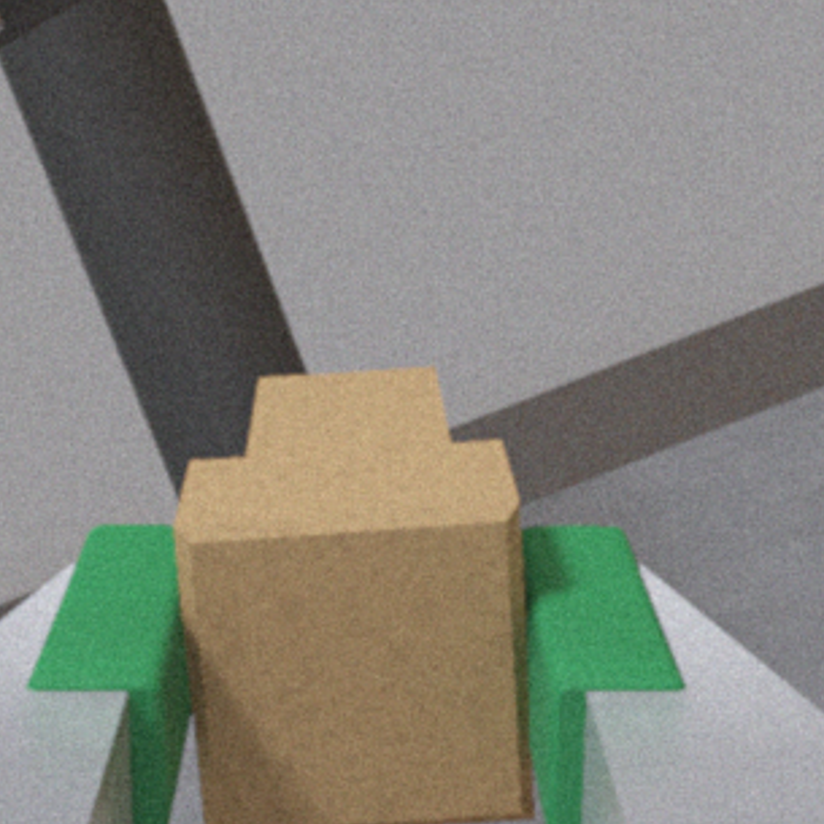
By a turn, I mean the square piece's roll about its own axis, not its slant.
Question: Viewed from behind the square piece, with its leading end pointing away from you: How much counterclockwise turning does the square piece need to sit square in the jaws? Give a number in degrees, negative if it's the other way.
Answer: -4

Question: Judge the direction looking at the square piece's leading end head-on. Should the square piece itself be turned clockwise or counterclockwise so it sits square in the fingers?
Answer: Counterclockwise

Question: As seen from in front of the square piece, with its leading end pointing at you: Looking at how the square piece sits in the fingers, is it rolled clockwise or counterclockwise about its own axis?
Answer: Clockwise
